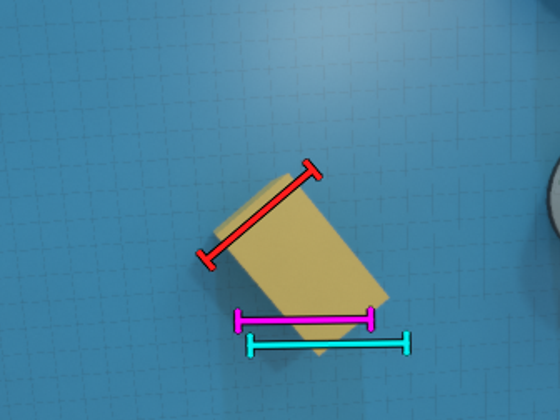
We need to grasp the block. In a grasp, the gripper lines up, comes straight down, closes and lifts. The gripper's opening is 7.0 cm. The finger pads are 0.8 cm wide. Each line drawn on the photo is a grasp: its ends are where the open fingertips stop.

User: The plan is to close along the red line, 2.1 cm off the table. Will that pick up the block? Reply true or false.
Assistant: true
